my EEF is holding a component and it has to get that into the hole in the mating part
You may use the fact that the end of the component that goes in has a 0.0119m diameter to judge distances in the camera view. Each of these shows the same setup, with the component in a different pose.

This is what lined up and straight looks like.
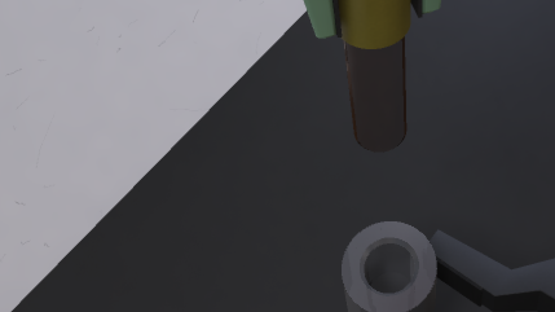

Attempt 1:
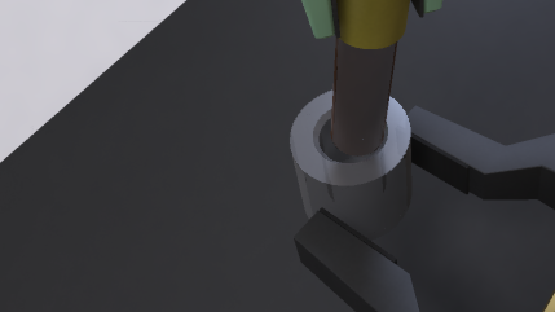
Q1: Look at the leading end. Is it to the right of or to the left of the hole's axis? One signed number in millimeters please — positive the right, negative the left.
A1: 1.4
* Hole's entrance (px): (350, 132)
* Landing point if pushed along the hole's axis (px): (358, 148)

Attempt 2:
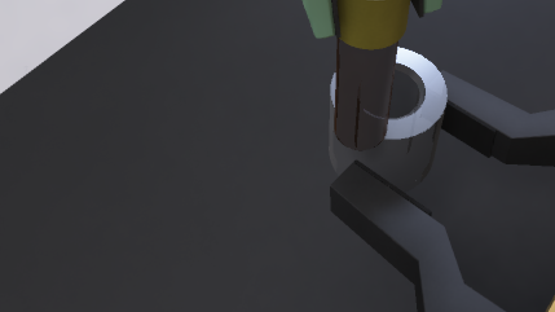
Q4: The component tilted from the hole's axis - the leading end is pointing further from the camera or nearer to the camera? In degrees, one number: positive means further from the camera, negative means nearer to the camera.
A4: 0
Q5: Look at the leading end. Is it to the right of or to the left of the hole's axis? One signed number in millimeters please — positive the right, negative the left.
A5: -5.7
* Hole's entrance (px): (389, 89)
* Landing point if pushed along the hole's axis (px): (360, 130)

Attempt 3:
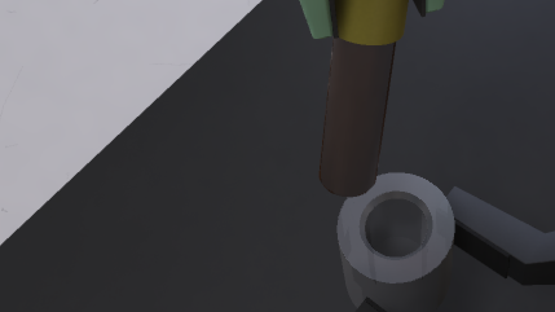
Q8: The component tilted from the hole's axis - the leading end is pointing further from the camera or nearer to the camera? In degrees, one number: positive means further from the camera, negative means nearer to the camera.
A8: -19
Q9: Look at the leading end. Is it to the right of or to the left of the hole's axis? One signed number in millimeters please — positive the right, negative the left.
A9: -9.9
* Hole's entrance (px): (396, 224)
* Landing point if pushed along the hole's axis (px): (355, 240)

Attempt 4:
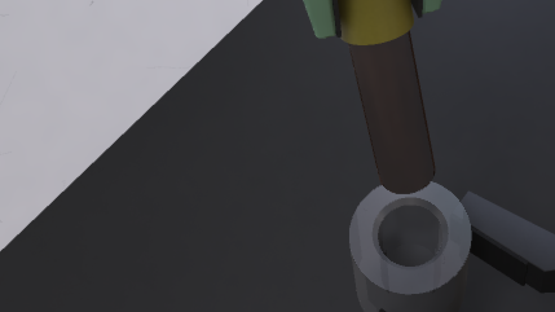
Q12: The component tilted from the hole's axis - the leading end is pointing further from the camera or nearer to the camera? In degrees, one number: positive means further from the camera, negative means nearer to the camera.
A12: -20
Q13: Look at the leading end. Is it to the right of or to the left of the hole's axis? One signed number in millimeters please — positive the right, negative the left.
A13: -0.3
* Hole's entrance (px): (410, 231)
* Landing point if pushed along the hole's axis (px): (409, 228)
